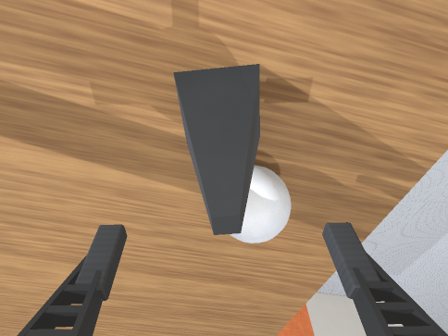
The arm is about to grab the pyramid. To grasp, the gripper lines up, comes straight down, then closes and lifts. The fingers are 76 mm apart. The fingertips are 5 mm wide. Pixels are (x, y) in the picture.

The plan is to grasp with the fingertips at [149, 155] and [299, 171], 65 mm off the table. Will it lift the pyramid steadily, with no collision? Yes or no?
Yes
